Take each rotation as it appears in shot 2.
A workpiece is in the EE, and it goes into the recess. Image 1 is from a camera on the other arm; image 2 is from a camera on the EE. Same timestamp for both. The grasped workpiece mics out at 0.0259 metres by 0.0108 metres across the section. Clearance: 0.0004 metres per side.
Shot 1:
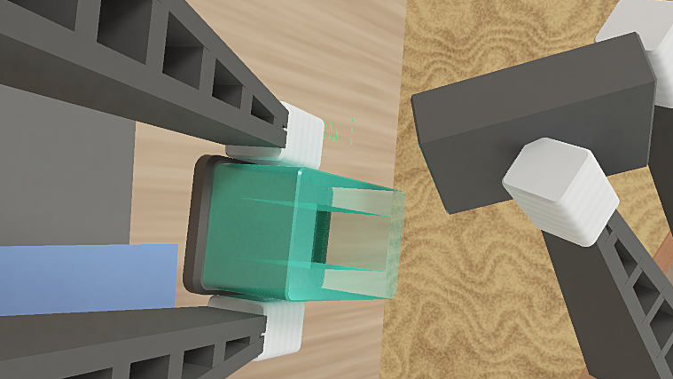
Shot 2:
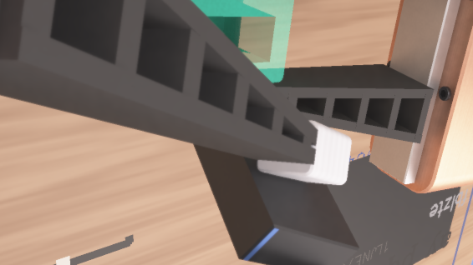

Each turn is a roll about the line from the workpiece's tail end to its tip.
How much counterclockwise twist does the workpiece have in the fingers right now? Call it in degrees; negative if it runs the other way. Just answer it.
-9
